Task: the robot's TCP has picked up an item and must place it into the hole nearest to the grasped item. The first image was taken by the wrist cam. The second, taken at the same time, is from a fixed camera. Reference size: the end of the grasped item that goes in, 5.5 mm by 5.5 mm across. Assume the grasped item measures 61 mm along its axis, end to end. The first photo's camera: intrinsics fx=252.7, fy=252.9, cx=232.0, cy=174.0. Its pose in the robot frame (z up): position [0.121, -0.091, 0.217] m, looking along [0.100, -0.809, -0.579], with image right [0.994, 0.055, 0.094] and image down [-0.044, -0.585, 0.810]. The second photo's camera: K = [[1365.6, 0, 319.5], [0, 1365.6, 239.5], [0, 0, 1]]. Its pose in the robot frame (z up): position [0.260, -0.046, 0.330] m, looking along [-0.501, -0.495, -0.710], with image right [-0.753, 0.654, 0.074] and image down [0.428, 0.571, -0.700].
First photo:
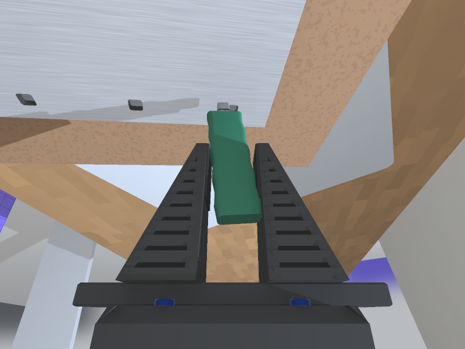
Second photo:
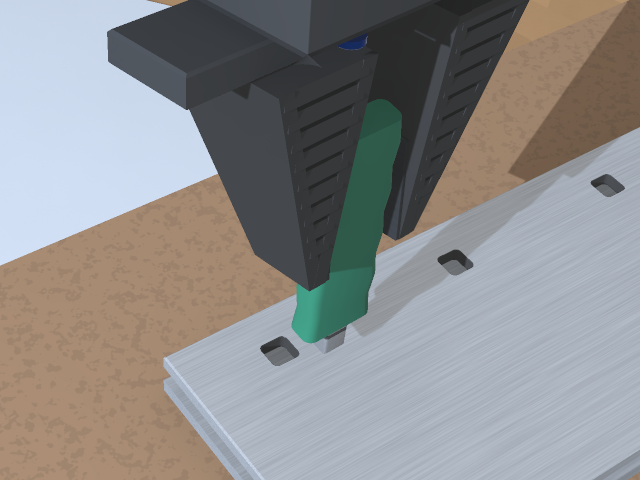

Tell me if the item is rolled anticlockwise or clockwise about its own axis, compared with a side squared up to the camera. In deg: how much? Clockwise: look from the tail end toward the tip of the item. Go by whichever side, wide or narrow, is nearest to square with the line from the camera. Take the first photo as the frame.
Can't tell exactly from this view: somewhere between 24 degrees clockwise and 5 degrees anticlockwise. A closer look or another angle would help.
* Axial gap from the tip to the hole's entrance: 7.0 mm
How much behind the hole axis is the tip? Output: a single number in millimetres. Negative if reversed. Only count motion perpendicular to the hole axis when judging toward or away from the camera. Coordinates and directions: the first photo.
-8.4
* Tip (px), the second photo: (326, 340)
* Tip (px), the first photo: (222, 107)
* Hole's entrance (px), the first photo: (231, 110)
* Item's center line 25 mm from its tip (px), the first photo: (228, 143)
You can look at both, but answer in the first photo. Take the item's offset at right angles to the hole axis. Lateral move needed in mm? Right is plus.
4.1 mm
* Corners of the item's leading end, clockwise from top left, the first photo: (217, 101), (229, 102), (227, 111), (216, 111)
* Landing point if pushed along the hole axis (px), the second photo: (323, 362)
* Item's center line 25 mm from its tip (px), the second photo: (339, 259)
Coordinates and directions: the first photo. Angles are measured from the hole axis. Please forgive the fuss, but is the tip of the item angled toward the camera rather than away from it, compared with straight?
No
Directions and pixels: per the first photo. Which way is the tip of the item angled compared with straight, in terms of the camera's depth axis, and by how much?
Away from the camera, 3°
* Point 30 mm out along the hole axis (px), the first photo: (237, 154)
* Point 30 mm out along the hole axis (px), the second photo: (288, 249)
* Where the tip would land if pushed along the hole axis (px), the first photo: (221, 97)
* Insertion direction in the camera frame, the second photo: [-0.07, 0.70, 0.71]
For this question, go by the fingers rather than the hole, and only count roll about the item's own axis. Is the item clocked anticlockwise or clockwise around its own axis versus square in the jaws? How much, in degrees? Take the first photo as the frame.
6 degrees clockwise
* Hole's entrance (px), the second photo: (279, 351)
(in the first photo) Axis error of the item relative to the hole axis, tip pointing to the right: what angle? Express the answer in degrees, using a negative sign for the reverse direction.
-1
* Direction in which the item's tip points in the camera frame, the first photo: [-0.12, -0.78, 0.62]
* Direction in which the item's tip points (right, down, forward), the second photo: [-0.09, 0.66, 0.74]
